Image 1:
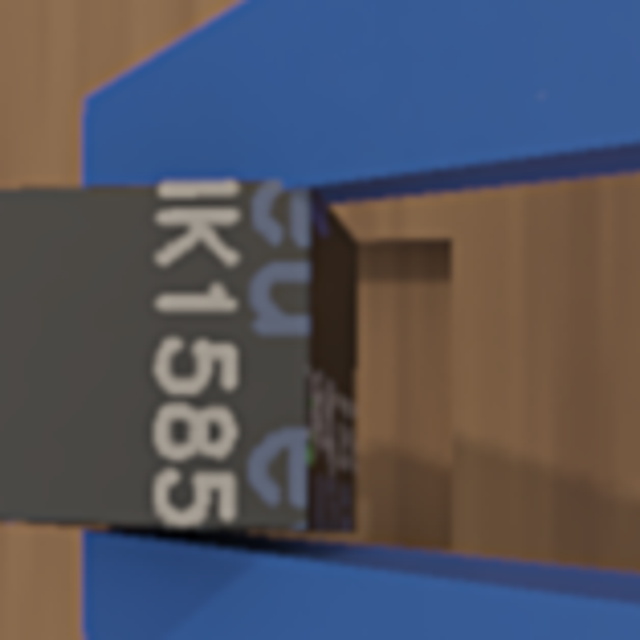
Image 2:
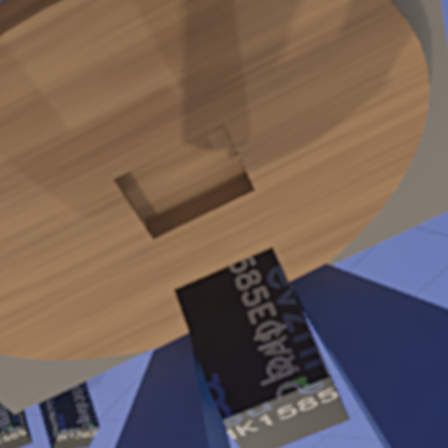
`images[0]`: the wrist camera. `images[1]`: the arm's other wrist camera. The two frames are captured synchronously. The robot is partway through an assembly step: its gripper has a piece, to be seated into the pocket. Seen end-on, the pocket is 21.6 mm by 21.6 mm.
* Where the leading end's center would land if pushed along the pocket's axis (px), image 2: (190, 190)
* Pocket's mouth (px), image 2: (186, 185)
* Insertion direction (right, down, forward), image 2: [-0.27, -0.74, 0.62]
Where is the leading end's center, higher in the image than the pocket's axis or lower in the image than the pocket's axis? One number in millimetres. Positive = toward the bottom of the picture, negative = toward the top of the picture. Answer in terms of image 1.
+0.1
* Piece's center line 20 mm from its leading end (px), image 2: (277, 394)
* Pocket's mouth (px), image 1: (292, 394)
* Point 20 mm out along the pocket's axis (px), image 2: (225, 269)
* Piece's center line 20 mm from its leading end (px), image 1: (151, 360)
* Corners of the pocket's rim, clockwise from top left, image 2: (112, 179), (224, 123), (255, 190), (153, 239)
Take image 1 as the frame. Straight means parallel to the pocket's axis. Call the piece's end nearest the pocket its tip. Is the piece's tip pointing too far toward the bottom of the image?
Yes
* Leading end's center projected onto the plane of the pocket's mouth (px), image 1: (264, 396)
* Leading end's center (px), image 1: (210, 386)
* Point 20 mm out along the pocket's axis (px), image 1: (252, 386)
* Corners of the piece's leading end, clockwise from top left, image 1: (72, 247), (358, 241), (356, 533), (67, 526)
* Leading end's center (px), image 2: (236, 292)
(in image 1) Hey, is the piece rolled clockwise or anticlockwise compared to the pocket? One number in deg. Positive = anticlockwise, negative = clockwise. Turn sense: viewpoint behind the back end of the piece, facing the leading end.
0
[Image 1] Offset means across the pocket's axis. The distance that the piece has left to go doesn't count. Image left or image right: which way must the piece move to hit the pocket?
Image right
